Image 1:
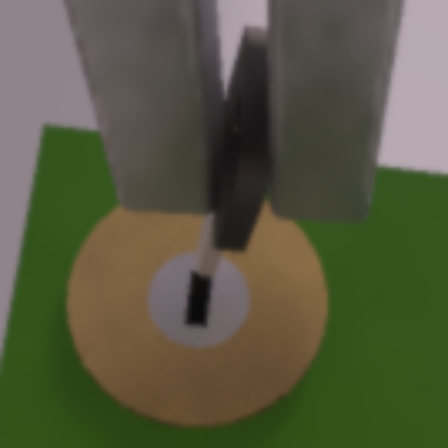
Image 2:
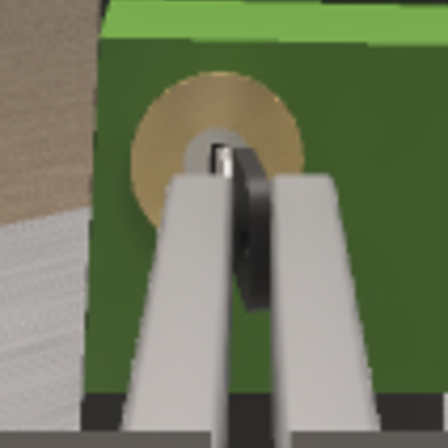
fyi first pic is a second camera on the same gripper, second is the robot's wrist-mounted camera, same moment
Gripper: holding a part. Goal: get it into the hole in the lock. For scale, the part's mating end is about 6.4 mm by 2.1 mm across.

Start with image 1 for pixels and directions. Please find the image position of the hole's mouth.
[198, 298]
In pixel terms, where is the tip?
[204, 260]
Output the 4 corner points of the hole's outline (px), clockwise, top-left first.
[191, 270], [213, 273], [206, 327], [184, 324]
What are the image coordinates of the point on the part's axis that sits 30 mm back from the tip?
[243, 143]
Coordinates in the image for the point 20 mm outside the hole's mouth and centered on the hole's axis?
[202, 236]
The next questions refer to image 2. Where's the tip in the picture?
[220, 156]
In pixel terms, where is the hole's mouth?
[217, 162]
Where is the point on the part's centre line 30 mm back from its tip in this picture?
[249, 225]
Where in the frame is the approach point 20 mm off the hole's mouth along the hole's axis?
[221, 210]
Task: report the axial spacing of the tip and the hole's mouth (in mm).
5 mm
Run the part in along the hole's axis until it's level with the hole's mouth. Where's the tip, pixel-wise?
[219, 145]
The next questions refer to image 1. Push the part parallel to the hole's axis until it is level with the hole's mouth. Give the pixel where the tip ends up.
[203, 276]
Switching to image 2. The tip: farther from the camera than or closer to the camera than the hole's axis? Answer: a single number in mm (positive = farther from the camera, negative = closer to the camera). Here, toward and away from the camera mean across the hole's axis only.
-3
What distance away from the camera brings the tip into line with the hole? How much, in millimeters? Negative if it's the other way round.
3
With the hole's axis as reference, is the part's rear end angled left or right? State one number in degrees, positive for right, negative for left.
6
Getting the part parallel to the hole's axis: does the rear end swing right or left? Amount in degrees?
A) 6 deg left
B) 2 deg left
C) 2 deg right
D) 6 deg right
A
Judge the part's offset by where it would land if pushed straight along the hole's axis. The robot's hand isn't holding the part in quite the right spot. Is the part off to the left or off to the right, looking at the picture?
It's off to the right.
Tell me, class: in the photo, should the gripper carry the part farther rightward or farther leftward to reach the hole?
It should carry it farther leftward.
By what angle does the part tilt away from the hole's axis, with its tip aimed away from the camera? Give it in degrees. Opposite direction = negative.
2
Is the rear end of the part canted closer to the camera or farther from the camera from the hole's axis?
closer
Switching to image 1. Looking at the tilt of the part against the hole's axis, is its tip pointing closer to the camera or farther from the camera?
closer
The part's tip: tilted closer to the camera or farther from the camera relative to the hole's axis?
closer
